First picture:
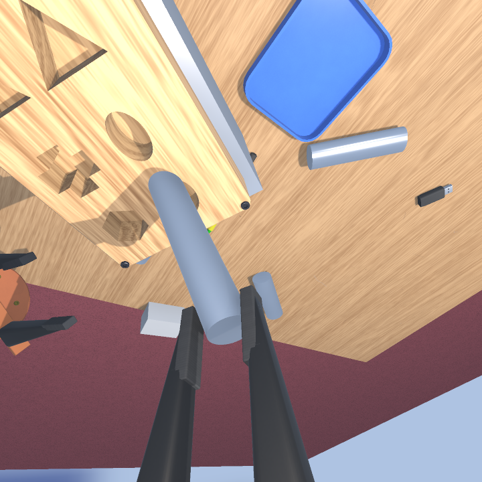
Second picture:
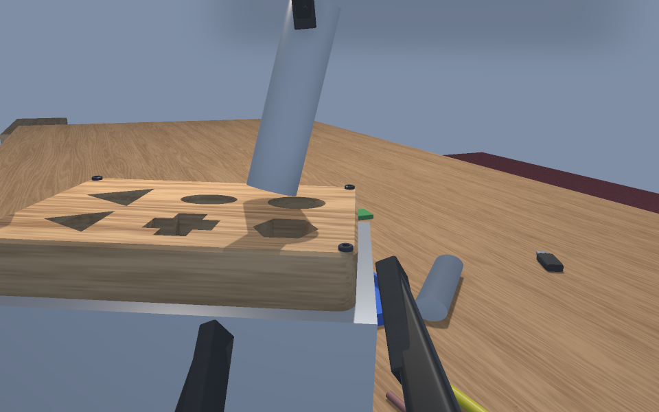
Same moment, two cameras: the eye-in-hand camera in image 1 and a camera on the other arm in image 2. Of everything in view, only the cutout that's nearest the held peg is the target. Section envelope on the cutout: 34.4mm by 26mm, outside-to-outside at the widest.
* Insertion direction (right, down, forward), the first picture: [-0.16, -0.67, 0.72]
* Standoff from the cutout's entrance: 6.8 mm
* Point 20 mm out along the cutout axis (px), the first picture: (179, 216)
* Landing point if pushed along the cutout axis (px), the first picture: (167, 182)
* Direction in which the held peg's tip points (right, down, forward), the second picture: [-0.24, 0.97, 0.10]
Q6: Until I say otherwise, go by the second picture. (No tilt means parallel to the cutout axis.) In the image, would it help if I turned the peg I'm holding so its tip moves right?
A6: Yes
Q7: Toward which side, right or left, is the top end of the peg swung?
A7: right
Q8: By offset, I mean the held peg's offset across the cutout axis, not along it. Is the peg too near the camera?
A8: No
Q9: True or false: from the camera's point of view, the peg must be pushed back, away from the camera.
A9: False
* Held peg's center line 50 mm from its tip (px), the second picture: (290, 106)
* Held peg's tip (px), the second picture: (271, 190)
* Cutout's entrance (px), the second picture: (296, 202)
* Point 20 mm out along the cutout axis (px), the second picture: (296, 169)
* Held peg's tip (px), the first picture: (167, 188)
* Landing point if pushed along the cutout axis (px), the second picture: (271, 201)
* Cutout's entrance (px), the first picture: (178, 198)
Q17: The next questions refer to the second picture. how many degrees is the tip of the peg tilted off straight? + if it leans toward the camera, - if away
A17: +9°
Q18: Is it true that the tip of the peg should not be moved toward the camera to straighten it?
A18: Yes
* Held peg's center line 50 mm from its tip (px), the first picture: (190, 240)
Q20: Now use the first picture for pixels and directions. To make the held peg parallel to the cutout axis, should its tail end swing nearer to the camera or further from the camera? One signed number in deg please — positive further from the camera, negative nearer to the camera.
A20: -4
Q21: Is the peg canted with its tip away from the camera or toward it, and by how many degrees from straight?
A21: Tip toward the camera, 4°
